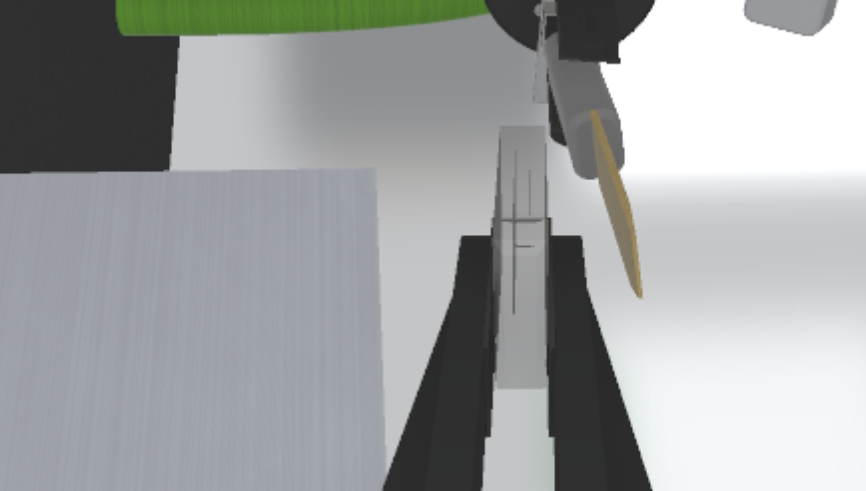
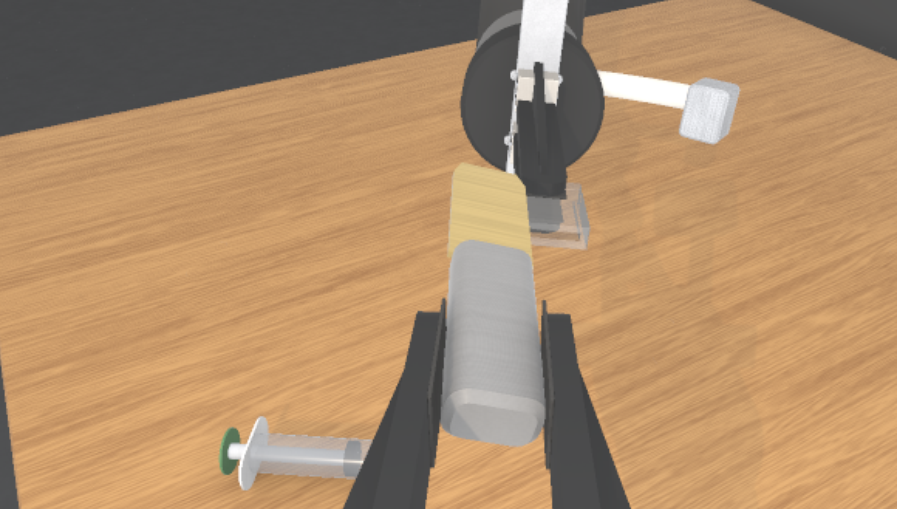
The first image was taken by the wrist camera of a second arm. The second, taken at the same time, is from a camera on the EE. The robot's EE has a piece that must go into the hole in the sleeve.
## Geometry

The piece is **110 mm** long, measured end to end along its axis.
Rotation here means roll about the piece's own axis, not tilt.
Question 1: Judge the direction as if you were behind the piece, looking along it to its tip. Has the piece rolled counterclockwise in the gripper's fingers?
No
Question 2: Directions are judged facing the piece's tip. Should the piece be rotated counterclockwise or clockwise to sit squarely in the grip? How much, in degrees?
Clockwise, 13.8 deg
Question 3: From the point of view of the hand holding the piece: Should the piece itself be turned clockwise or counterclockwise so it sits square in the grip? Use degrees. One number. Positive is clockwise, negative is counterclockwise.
-13.8
